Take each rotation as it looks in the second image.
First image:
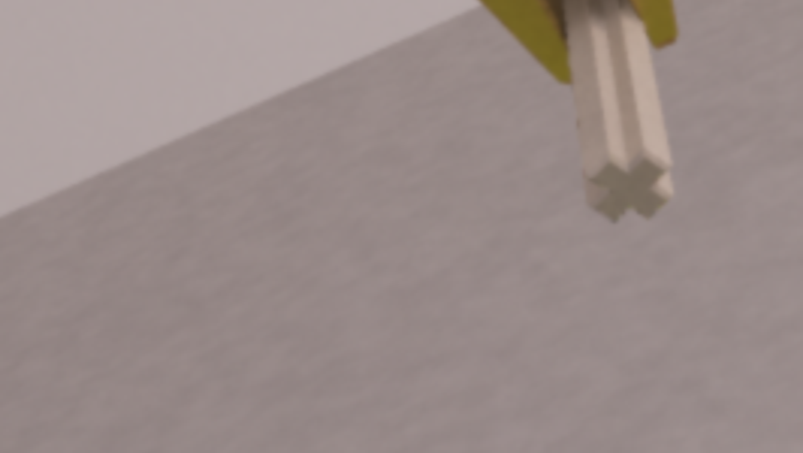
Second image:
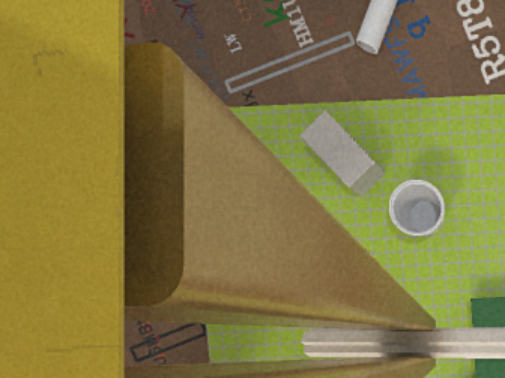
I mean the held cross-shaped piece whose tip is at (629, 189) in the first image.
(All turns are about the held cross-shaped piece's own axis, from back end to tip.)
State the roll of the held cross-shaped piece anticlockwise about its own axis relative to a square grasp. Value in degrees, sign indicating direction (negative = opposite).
-26.0
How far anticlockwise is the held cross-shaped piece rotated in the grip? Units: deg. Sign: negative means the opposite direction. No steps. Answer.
-26.0
